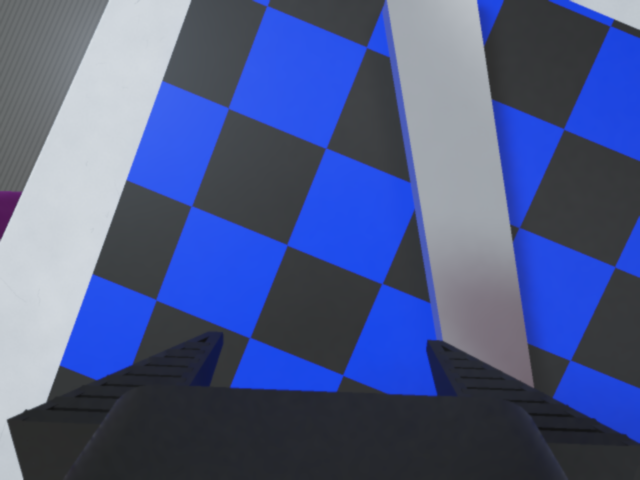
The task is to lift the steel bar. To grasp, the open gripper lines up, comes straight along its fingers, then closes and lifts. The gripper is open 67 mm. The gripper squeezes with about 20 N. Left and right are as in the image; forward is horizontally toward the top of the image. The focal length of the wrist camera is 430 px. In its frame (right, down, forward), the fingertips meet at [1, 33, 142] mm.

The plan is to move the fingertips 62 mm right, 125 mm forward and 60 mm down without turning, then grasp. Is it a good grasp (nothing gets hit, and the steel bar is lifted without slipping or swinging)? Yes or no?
No
